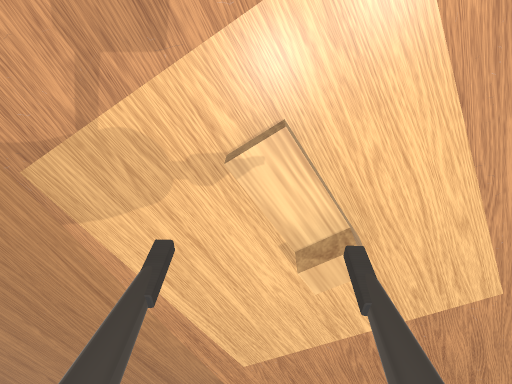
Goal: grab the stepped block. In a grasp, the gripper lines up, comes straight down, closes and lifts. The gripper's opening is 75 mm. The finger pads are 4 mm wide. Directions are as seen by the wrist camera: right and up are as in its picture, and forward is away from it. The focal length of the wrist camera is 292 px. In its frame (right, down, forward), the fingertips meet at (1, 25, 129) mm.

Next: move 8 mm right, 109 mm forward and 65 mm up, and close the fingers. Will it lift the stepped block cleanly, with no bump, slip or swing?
No.

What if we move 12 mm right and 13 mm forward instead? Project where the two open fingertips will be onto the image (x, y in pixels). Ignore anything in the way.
(206, 240) and (360, 245)

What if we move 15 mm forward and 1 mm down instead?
(183, 241) and (334, 246)

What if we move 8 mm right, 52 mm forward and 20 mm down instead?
(210, 262) and (331, 266)

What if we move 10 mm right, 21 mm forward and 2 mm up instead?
(205, 234) and (351, 239)

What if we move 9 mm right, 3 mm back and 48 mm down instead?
(192, 356) and (366, 362)

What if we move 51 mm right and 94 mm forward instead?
(274, 222) and (373, 225)

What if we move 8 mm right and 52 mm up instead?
(193, 127) and (362, 131)

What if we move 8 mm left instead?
(156, 245) and (325, 250)
